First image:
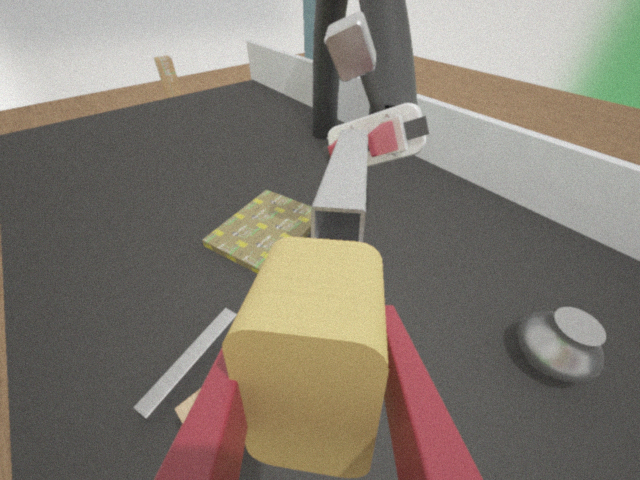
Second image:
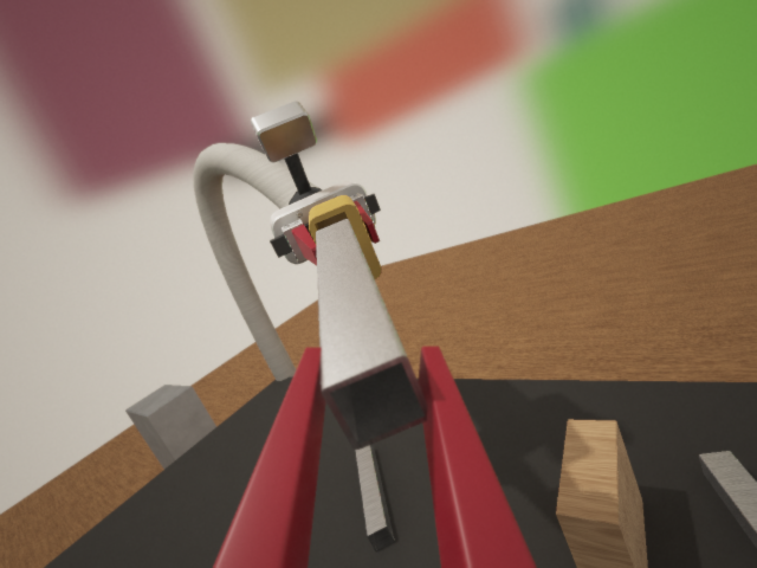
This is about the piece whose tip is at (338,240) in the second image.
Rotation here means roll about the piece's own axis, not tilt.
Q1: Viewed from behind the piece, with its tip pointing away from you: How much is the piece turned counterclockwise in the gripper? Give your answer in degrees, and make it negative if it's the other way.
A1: 21
